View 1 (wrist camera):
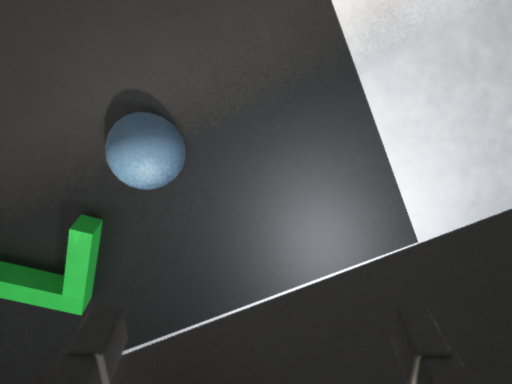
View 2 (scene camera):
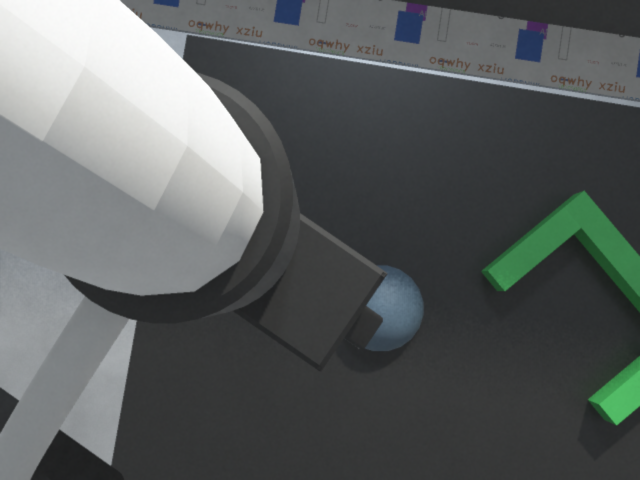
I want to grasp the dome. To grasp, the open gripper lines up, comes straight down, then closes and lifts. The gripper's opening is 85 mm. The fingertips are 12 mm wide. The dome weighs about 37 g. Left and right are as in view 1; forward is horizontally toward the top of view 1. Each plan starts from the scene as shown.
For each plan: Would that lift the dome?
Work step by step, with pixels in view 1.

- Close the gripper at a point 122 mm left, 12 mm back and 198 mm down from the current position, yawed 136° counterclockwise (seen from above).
Open fingertips: (51, 112) and (143, 185)
Their height above the table: 11 mm
Way in: a finger hits the dome at (146, 186).
Answer: No.

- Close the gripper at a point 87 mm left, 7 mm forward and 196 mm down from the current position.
Open fingertips: (83, 126) and (198, 126)
Their height above the table: 13 mm
Way in: clear.
The fingers overlap it by 12 mm from their tips.
They meet a corner or a slope.
That's too steep for friction to hold.
Answer: No.
